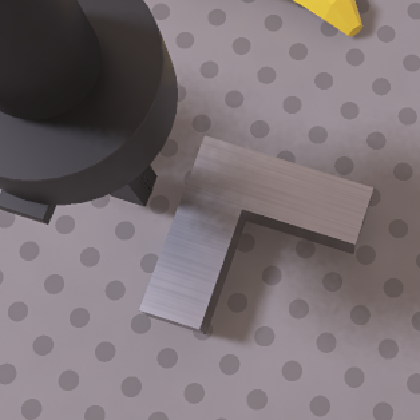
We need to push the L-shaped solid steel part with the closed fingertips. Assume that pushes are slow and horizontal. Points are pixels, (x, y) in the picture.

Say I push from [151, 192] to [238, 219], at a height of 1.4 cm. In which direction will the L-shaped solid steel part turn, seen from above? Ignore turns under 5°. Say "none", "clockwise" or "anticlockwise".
none

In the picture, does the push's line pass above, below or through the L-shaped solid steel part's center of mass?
Through it

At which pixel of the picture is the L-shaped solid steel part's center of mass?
[245, 223]
